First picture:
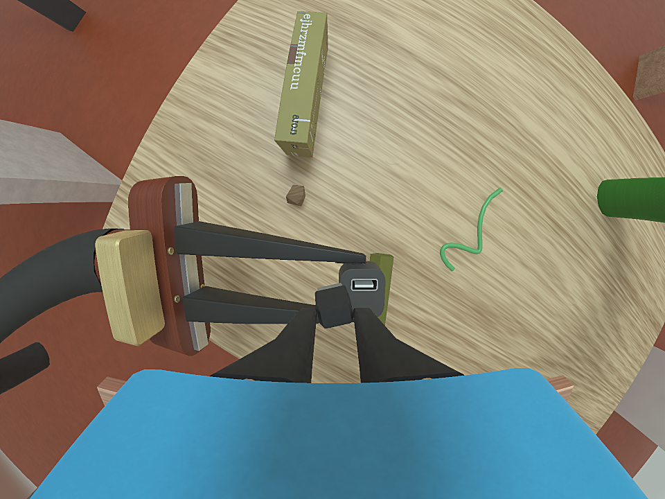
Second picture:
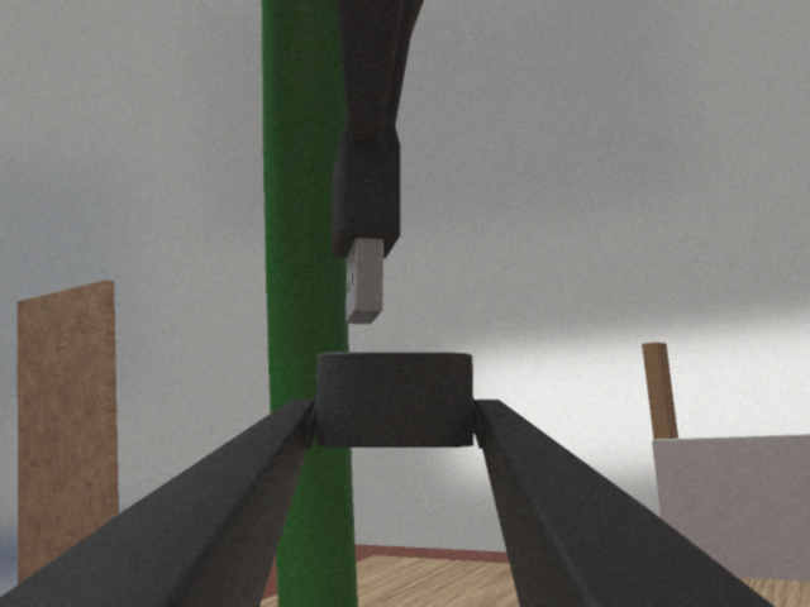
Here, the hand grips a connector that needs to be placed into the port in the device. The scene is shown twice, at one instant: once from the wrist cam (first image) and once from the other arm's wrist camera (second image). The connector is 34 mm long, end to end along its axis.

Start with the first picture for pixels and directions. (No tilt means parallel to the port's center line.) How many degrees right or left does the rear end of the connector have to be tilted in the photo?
4° left.
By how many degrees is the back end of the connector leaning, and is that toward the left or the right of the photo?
4°, toward the right.
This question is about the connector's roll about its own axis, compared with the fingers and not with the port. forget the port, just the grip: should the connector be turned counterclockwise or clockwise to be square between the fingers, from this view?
clockwise
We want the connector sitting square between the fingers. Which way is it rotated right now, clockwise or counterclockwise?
Right now it's rotated counterclockwise, by 12°.
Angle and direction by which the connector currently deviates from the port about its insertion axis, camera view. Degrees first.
12° counterclockwise
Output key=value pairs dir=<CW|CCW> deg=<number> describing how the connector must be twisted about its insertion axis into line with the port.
dir=CW deg=12
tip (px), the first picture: (330, 289)
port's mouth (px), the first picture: (364, 284)
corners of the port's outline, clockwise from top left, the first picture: (352, 280), (376, 279), (376, 289), (352, 289)
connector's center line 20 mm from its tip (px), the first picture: (333, 304)
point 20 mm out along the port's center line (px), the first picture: (368, 298)
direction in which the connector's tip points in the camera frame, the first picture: [-0.08, -0.20, 0.98]
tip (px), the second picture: (363, 317)
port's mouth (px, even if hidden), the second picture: (366, 356)
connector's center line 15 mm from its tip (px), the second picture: (364, 230)
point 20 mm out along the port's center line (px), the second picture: (367, 252)
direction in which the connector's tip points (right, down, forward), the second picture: [0.00, 0.98, -0.21]
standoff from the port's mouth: 5.3 mm
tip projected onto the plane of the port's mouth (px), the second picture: (363, 349)
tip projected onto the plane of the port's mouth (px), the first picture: (330, 285)
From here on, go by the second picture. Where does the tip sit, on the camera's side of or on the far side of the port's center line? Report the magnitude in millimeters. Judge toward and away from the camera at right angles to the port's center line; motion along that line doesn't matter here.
17.5 mm to the camera's side
